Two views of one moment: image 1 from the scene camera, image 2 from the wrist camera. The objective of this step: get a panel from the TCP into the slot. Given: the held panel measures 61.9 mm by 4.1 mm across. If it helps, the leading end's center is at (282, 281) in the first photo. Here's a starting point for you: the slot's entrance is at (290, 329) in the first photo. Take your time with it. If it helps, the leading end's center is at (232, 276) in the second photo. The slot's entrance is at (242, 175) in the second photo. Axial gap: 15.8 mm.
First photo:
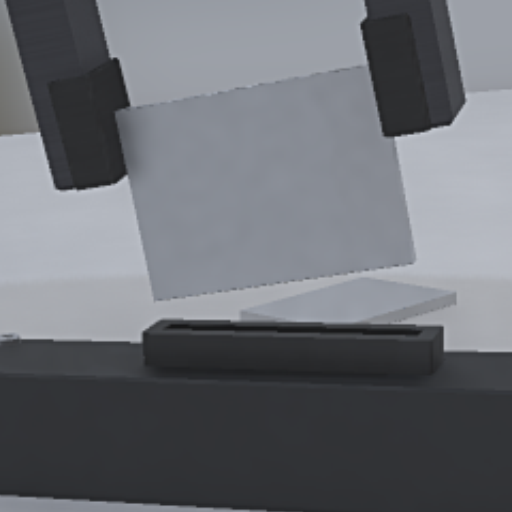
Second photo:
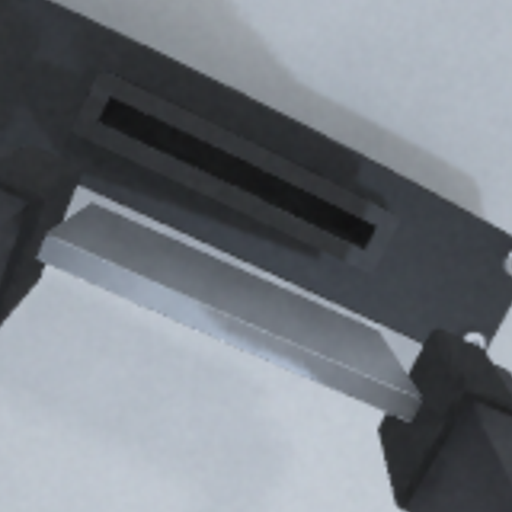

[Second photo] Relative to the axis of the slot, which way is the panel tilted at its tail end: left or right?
Left
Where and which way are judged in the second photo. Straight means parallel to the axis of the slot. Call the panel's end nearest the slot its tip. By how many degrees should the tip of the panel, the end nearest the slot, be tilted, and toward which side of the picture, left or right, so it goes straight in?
7° to the left
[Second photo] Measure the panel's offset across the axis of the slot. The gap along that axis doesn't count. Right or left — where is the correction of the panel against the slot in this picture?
Right
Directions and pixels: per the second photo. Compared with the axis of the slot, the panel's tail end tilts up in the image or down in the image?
Up
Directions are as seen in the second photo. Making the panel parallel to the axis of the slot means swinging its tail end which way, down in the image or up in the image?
Down
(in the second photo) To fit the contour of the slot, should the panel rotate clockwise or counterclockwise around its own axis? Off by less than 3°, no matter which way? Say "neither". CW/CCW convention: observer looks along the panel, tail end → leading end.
neither
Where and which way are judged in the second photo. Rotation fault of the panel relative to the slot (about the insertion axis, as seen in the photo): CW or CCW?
CCW
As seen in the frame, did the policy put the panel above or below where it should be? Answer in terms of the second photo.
Below
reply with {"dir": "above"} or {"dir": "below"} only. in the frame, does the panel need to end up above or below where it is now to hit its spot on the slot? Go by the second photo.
{"dir": "above"}
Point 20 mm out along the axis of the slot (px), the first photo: (286, 247)
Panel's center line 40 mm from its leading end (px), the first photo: (248, 108)
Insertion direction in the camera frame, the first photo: [0.06, 0.97, 0.23]
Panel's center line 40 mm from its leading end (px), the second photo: (233, 324)
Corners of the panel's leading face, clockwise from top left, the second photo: (92, 202), (378, 330), (369, 348), (83, 221)
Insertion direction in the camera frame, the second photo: [-0.17, -0.28, 0.95]
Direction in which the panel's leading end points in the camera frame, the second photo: [-0.05, -0.20, 0.98]
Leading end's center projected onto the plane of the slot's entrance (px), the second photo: (223, 257)
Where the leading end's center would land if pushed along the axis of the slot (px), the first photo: (286, 348)
